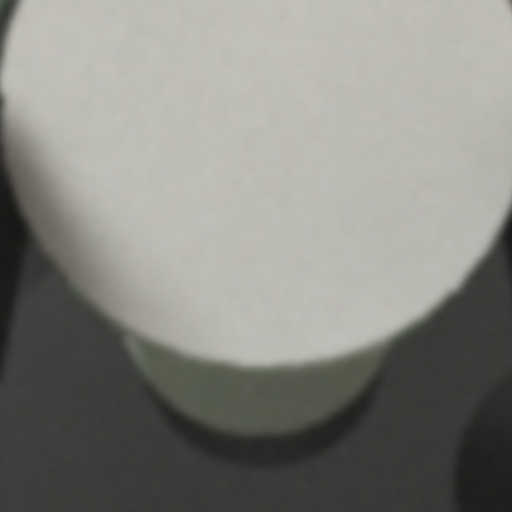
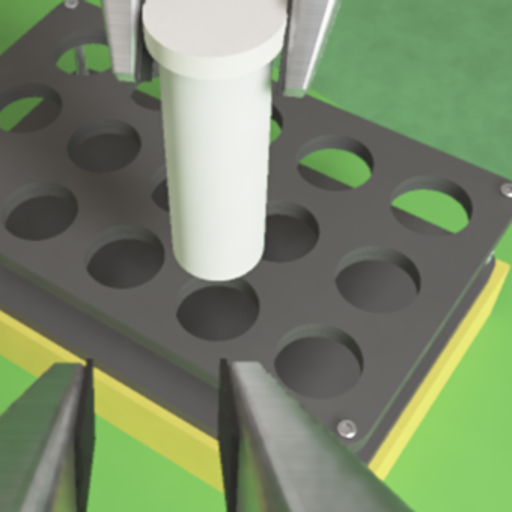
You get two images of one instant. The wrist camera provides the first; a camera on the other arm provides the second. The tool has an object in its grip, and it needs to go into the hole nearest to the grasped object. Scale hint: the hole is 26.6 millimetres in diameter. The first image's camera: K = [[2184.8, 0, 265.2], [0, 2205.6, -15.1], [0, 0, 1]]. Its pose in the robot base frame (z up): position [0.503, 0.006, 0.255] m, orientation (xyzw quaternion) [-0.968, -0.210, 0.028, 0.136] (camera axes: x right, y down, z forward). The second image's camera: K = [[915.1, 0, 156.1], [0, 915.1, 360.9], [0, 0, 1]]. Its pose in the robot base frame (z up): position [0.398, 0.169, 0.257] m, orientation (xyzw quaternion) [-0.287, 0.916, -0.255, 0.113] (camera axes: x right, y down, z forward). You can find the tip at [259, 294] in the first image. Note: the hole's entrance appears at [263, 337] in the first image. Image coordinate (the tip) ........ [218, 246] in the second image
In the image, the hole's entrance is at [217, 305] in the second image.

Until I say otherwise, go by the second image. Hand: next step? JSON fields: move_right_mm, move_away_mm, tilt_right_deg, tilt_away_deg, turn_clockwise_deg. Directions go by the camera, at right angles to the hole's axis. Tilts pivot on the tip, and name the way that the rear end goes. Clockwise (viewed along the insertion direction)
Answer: {"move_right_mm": -0.4, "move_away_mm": 0.4, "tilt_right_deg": 0, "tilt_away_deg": 0, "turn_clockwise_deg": 0}
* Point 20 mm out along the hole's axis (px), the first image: [263, 311]
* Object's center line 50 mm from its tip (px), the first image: [262, 190]
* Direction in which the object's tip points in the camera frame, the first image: [-0.01, 0.28, 0.96]
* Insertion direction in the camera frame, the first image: [0.00, 0.28, 0.96]
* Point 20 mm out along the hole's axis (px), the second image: [216, 266]
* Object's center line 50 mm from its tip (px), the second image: [216, 112]
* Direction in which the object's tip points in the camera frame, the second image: [0.07, 0.53, 0.85]
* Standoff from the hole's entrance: 29 mm
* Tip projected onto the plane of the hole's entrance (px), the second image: [218, 306]
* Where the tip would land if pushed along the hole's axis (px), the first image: [258, 334]
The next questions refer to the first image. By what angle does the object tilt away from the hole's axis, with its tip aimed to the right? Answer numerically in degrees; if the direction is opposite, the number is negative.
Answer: 0
